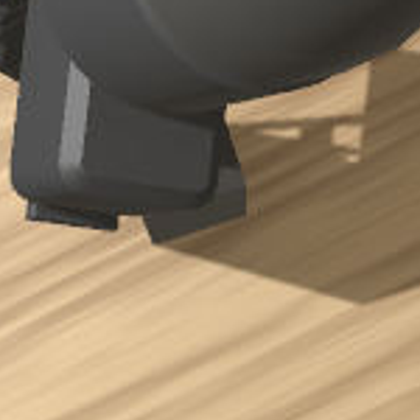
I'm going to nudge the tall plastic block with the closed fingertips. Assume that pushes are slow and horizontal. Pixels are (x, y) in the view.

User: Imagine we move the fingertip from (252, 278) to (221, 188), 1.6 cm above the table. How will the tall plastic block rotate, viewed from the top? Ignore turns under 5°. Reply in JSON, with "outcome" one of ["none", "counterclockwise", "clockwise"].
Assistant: {"outcome": "counterclockwise"}
